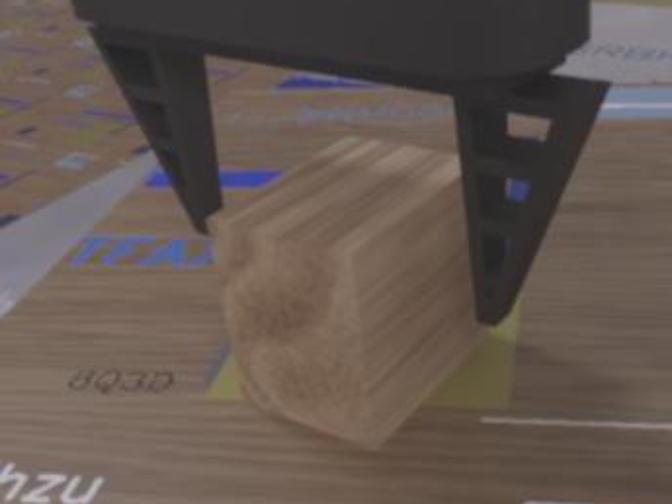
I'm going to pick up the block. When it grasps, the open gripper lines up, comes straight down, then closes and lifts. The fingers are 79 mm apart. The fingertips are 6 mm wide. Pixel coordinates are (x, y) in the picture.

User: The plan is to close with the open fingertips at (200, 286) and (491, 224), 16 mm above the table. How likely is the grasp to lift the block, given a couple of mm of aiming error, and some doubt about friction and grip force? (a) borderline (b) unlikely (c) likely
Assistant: b
